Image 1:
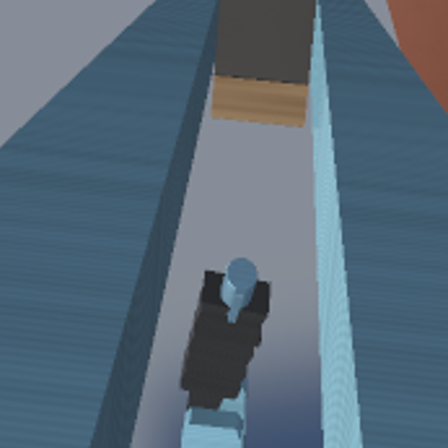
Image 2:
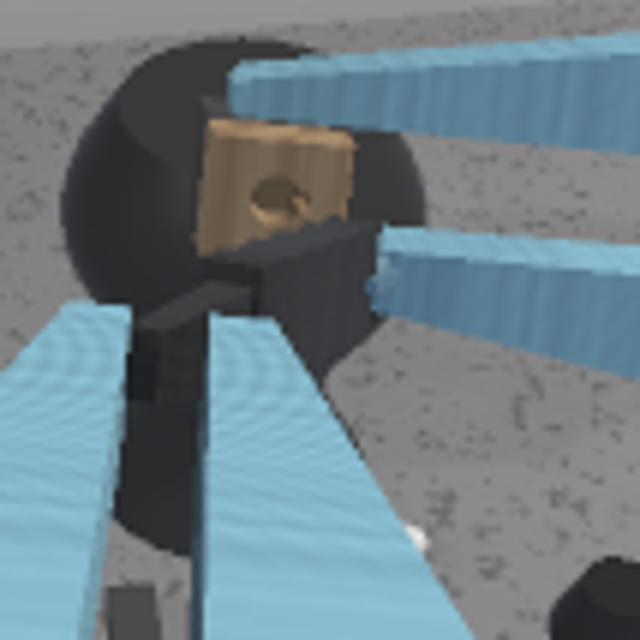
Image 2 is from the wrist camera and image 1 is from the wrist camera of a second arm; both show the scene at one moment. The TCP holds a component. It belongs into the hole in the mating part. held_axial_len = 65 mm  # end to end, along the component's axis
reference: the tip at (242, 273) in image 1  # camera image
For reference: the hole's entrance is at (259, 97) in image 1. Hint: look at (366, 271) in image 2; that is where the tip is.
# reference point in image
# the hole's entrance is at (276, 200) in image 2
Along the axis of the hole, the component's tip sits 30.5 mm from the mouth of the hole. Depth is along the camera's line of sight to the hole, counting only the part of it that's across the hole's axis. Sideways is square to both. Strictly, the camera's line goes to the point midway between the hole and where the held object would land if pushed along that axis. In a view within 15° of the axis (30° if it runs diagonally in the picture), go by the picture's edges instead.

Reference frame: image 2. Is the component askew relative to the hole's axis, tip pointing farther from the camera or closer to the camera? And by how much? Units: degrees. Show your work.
Tip at (366, 271)
50 mm back along its center line: (208, 337)
If it were straight, that would be at (454, 440)
The difference has a component of 174.7 px closer to the camera
At about 11.38 px/mm, that's 174.7 / 11.38 = 15.4 mm
Its tail end leans asin(15.4 / 50) = 18° that way, so its tip points farther from the camera
Final answer: 18° farther

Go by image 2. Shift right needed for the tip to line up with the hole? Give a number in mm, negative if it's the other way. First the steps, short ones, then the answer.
Tip at (366, 271), hole at (276, 200)
Gap along the axis ≈ 30.5 mm
Pushed straight in, it lands at (330, 203)
Its miss has a component of 47.9 px right
Scale that way ≈ 7.92 px/mm
Offset = 47.9 / 7.92 = 6.0 mm
Final answer: -6.0

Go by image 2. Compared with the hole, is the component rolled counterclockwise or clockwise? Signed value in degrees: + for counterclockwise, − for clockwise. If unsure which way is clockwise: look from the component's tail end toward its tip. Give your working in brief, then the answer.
Across its tip, its midline runs from (362, 297) to (369, 245)
Matched to the hole, that would run from (362, 297) to (369, 245)
So it's rolled about 0°
Final answer: 0

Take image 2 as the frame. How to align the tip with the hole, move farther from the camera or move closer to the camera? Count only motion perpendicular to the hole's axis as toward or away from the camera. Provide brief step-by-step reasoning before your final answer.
Image 2: tip at (366, 271), hole at (276, 200)
Image 1: tip at (242, 273), hole at (259, 97)
Let g be the gap along the axis, d the offset away from image 2's camera, and s the offset to the right in image 2
s ≈ 6.0 mm
In image 2 it looks 10.8 mm out along the axis: 0.26 g + 0.96 d - 0.05 s = 10.8
In image 1 it looks 30.1 mm out along the axis: 0.88 g + 0.24 d + 0.4 s = 30.1
Solving: g = 30.6 mm, d = 3.3 mm
Final answer: closer

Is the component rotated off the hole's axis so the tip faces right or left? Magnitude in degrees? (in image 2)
18° right

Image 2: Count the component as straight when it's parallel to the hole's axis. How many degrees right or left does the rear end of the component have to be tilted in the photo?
18° right.
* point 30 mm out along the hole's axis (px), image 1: (246, 245)
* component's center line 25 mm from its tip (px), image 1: (222, 336)
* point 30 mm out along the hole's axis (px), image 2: (303, 267)
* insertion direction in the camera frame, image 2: [-0.03, -0.16, 0.99]
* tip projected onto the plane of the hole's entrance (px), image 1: (256, 117)

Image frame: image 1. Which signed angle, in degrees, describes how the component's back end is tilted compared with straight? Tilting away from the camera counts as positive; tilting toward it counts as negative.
+25°

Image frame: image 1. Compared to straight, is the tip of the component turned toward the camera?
Yes

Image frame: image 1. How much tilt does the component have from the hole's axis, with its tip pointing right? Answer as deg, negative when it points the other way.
6

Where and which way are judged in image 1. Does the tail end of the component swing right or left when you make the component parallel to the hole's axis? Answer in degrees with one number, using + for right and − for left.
6
